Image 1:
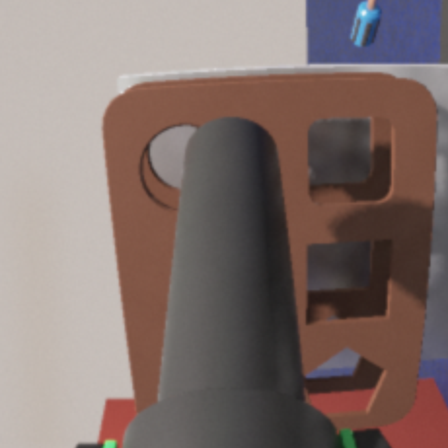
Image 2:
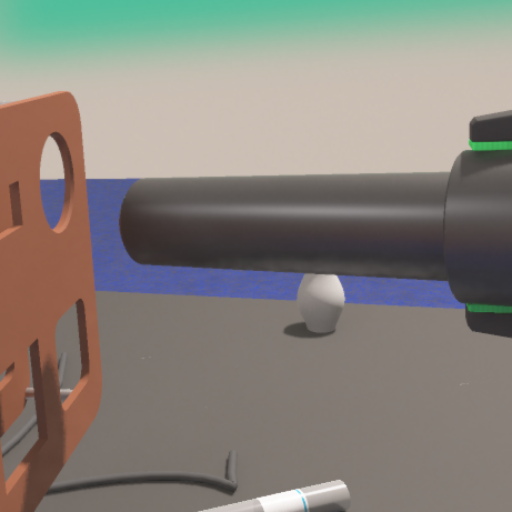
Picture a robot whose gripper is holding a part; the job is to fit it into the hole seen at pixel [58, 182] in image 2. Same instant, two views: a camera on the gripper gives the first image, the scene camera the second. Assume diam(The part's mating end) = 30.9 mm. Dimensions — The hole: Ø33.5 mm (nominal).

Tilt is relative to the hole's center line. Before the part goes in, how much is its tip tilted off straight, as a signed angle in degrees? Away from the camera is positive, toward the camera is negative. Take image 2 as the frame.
+20°
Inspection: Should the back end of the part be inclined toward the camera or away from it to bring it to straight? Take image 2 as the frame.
The back end should be inclined 20° away from the camera.
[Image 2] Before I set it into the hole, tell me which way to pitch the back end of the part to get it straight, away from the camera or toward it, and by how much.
Away from the camera by 20°
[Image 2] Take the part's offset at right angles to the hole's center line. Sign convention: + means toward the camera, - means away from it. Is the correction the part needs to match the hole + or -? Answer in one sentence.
The correction is +.
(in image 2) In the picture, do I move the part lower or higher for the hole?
Move it higher in the picture.
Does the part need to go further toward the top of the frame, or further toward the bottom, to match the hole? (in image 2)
Further toward the top
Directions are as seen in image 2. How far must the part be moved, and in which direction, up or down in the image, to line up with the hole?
14.3 mm up
